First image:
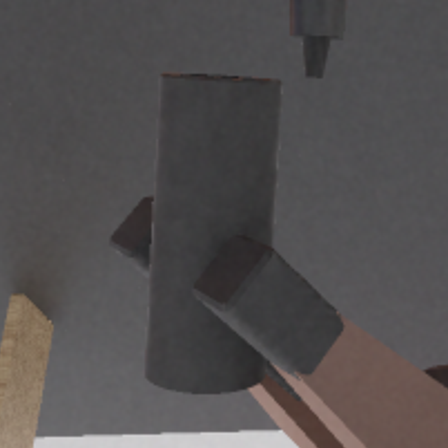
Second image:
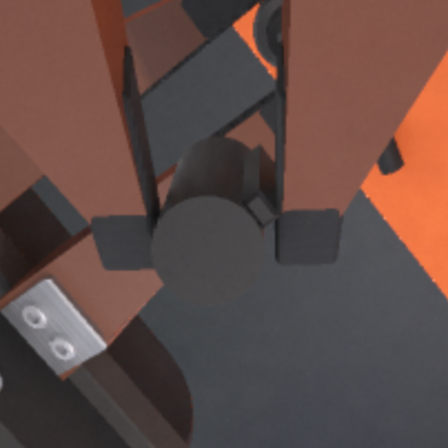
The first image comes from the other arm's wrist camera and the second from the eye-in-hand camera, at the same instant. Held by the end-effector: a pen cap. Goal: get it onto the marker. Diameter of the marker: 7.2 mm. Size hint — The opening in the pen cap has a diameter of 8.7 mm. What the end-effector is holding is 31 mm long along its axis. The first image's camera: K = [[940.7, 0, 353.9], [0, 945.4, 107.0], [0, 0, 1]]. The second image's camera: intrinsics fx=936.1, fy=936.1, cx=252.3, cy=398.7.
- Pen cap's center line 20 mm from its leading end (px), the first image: [211, 270]
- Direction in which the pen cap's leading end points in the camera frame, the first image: [0.06, -1.00, -0.05]
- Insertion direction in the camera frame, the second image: [0.04, -0.47, 0.88]
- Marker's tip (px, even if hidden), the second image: [291, 42]
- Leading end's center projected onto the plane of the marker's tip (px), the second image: [220, 180]
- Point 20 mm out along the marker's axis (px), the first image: [305, 241]
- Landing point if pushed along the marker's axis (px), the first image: [222, 70]
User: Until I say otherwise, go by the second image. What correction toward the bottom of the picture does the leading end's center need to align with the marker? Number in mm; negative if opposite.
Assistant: -18.2
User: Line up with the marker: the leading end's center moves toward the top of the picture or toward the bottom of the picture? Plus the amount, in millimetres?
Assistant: Up, 18.2 mm
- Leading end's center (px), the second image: [219, 181]
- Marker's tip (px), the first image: [314, 77]
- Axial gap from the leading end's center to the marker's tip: 0.6 mm
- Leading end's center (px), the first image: [222, 76]
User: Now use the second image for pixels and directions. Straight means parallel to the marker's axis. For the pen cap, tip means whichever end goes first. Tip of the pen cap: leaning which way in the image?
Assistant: Left
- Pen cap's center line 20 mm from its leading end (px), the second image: [212, 223]
